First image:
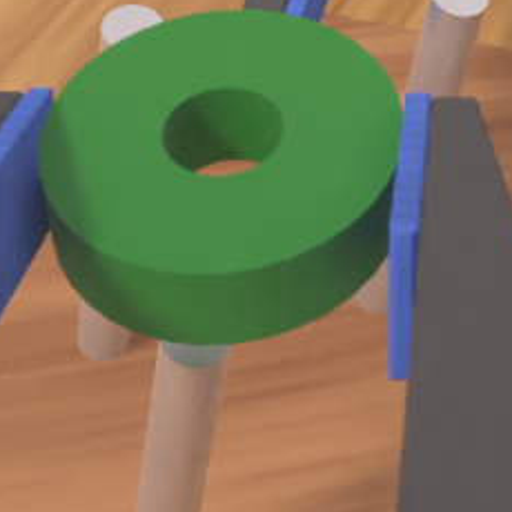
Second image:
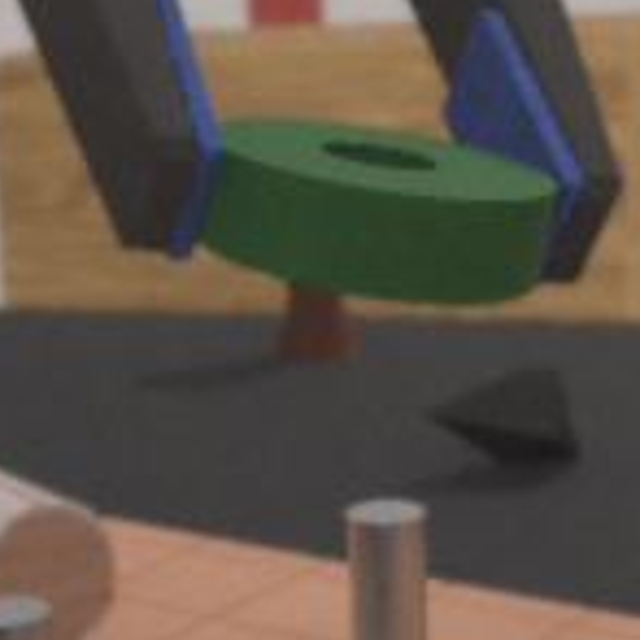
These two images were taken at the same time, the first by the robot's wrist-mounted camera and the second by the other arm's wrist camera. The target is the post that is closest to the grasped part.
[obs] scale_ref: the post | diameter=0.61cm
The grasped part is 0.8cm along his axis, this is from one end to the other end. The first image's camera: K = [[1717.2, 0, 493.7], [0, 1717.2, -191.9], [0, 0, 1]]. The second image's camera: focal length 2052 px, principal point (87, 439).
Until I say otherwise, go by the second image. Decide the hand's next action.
Tilt the grasped part's rear end 12.0° left and 2.6° away from the camera, pivoting on its leading end. Shift the grasped part 1.2 mm right. Then push it straight on.
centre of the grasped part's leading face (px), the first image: (230, 203)
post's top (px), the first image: (196, 335)
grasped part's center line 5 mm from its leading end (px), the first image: (225, 157)
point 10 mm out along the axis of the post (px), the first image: (207, 269)
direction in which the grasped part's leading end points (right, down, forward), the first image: [-0.02, 0.82, 0.57]
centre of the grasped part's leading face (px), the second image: (361, 256)
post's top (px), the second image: (385, 512)
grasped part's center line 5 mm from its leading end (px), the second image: (372, 192)
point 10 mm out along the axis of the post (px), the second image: (381, 389)
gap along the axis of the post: 20.4 mm
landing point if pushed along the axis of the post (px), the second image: (370, 511)
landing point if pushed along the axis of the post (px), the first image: (206, 345)
